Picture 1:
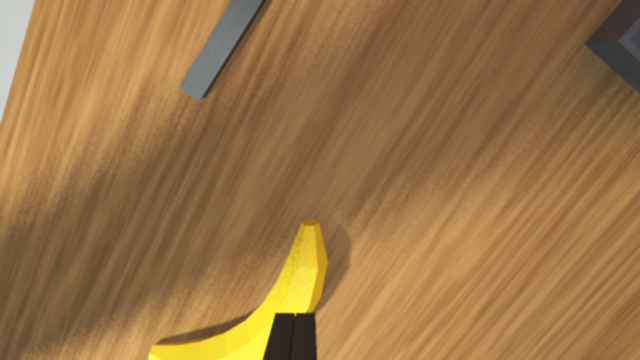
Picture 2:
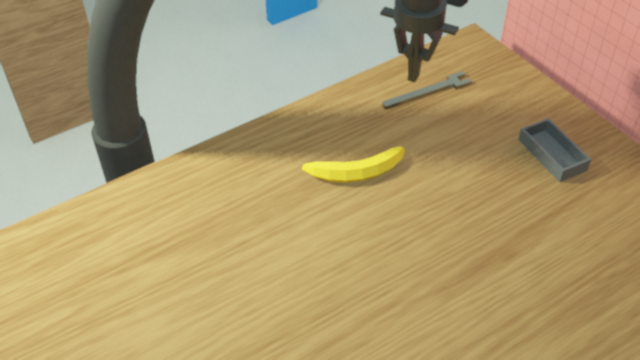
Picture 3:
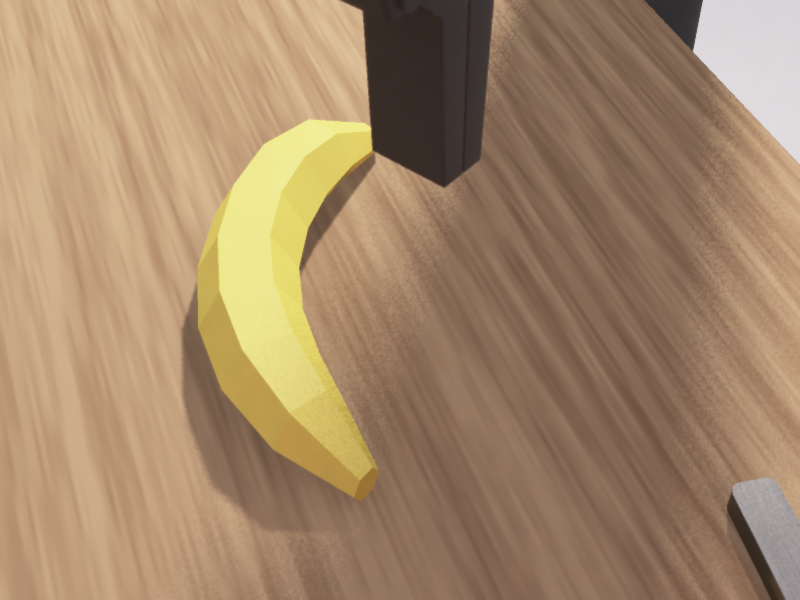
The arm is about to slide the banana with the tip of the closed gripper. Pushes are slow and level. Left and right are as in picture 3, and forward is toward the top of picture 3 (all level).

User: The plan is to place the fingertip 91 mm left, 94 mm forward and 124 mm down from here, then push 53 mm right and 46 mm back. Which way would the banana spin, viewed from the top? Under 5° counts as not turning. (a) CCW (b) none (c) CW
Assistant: a
